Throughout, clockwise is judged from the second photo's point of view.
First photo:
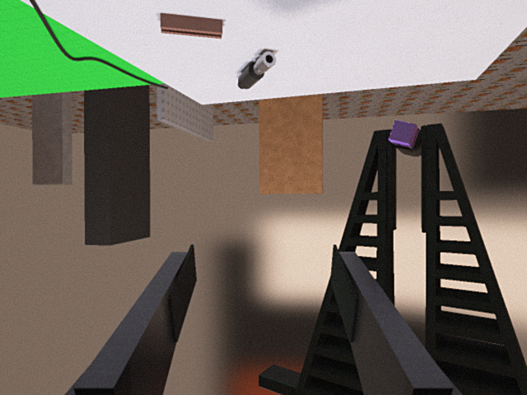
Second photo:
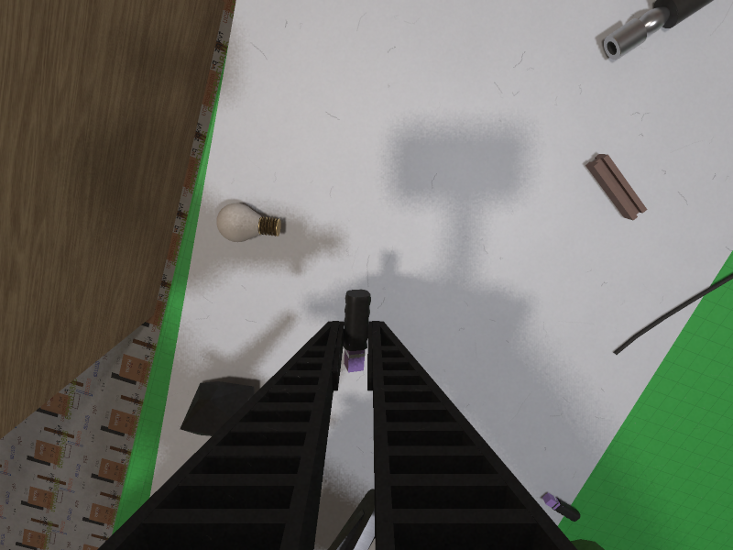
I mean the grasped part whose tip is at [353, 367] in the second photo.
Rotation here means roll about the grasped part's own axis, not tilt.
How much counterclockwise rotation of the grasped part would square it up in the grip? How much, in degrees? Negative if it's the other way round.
-19

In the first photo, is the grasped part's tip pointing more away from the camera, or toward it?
toward

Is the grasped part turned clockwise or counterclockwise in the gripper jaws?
counterclockwise
